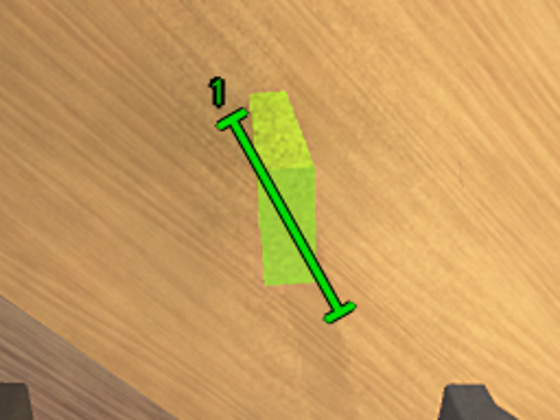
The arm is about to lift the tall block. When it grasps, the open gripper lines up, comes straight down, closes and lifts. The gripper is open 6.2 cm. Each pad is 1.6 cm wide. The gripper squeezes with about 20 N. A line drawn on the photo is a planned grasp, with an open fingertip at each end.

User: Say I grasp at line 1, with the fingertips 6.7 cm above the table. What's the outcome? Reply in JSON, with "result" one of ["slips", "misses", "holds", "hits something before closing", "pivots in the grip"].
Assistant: {"result": "holds"}
